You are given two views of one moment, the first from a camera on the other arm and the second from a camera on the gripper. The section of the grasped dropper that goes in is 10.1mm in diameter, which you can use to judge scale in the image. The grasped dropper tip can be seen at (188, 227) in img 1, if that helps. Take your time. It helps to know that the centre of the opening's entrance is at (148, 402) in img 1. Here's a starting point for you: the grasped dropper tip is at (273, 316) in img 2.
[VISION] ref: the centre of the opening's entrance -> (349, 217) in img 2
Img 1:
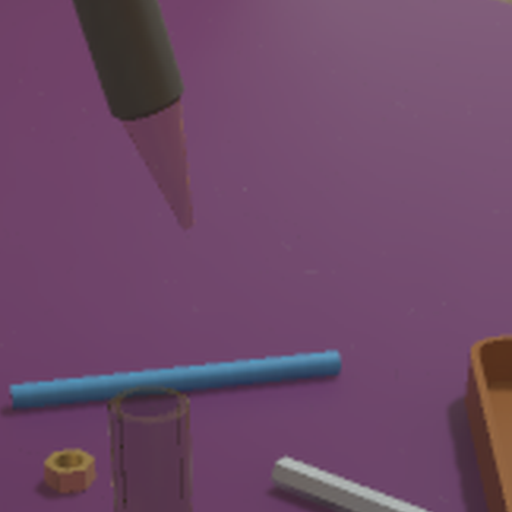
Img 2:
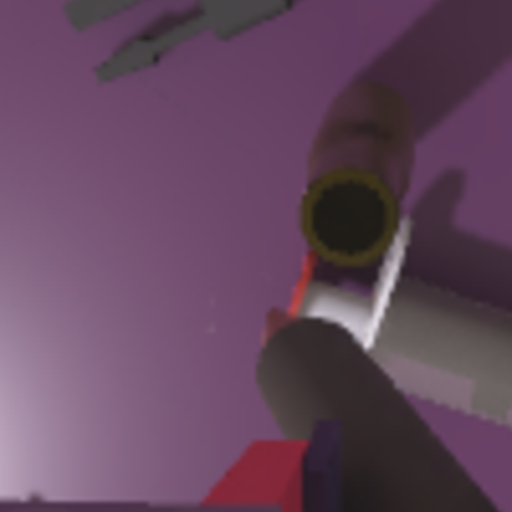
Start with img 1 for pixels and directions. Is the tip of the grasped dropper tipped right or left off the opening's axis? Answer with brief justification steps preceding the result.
Tip at (188, 227)
30 mm back along its center line: (129, 43)
If it were straight, that would be at (184, 33)
The difference has a component of 55.3 px left
At about 6.5 px/mm, that's 55.3 / 6.5 = 8.5 mm
Its back end leans asin(8.5 / 30) = 16° that way, so its tip points right
Answer: right
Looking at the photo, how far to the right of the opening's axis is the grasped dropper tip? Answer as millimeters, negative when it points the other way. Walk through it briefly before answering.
Tip at (188, 227), opening at (148, 402)
Gap along the axis ≈ 28.3 mm
Pushed straight in, it lands at (191, 383)
Its miss has a component of 43.6 px right
Scale that way ≈ 5.65 px/mm
Offset = 43.6 / 5.65 = 7.7 mm
Answer: 7.7
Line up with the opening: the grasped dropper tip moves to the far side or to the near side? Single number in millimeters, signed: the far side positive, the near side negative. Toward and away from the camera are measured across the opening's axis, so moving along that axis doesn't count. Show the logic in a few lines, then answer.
Img 1: tip at (188, 227), opening at (148, 402)
Img 2: tip at (273, 316), opening at (349, 217)
Let g be the gap along the axis, d the offset away from img 1's camera, and s the offset to the right in img 1
s ≈ 7.7 mm
In img 1 it looks 28.4 mm out along the axis: 0.9 g + 0.44 d - 0.01 s = 28.4
In img 2 it looks 13.7 mm out along the axis: 0.21 g + 0.97 d + 0.12 s = 13.7
Solving: g = 28.2 mm, d = 7.1 mm
Answer: -7.1
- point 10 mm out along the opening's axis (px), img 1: (146, 349)
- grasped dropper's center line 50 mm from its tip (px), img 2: (379, 469)
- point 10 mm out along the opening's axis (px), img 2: (346, 233)
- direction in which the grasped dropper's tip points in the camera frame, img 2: [-0.29, -0.28, 0.91]
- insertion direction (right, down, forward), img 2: [-0.01, -0.26, 0.96]
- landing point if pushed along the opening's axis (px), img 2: (291, 261)
